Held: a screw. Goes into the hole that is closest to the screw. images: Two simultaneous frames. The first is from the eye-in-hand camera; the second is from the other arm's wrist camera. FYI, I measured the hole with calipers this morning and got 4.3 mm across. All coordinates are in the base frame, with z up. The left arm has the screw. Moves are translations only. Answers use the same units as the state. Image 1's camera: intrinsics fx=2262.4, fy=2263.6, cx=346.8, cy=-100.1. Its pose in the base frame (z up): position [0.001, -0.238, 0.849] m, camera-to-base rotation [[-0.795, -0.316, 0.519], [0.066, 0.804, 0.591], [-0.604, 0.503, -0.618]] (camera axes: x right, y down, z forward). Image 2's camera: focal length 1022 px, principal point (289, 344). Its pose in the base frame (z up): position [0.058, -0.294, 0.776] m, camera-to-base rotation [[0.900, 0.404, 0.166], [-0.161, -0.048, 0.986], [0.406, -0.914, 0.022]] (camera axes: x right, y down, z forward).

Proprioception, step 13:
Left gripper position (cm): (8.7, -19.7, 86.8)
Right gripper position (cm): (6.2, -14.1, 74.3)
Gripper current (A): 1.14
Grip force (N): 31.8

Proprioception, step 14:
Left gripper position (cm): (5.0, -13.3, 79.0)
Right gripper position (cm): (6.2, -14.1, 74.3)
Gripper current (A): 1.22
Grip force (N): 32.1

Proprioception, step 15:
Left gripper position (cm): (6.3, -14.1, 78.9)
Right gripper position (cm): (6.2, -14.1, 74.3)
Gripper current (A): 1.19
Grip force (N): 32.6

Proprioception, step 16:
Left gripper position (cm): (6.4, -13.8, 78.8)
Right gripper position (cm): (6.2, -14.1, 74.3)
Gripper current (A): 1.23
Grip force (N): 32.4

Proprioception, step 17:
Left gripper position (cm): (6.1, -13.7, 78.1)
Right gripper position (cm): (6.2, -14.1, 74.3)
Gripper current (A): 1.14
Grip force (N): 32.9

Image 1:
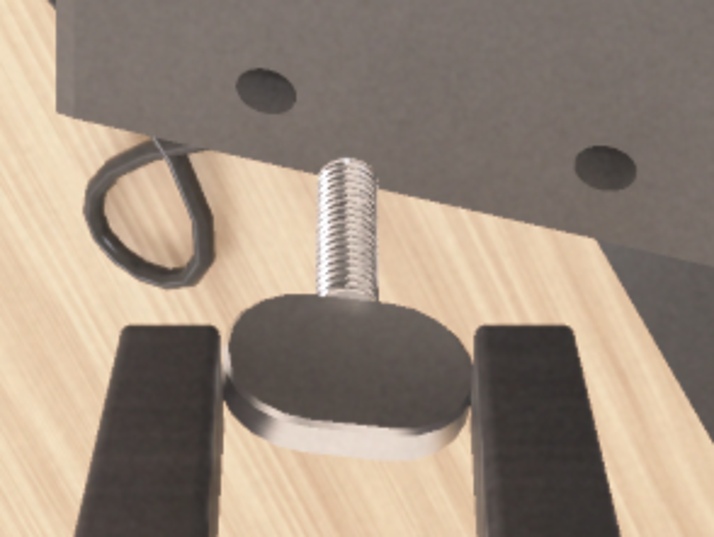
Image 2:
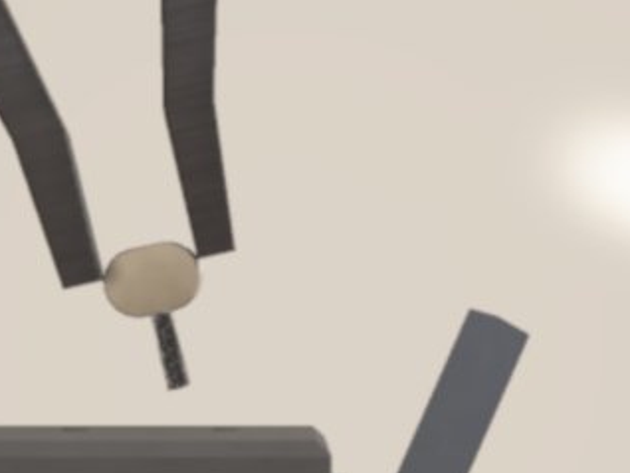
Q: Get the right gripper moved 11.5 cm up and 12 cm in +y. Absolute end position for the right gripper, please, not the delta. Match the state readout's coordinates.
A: (6.2, -2.1, 85.8)

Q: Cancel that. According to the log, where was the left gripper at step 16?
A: (6.4, -13.8, 78.8)

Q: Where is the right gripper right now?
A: (6.2, -14.1, 74.3)
